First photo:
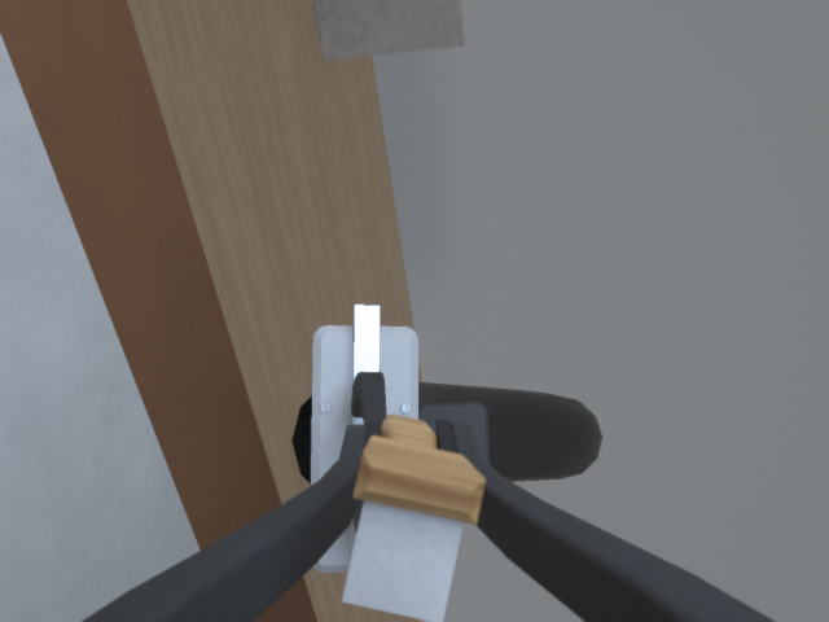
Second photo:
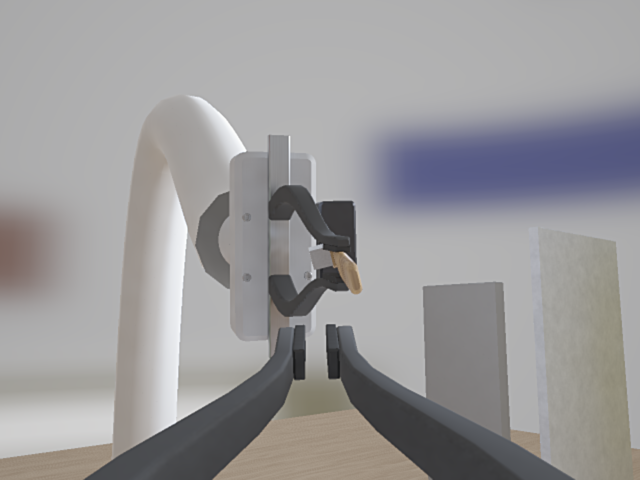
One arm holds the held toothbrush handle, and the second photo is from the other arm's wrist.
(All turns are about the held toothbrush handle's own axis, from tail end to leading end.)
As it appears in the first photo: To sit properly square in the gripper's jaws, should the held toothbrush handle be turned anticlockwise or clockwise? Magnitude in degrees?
14 degrees anticlockwise
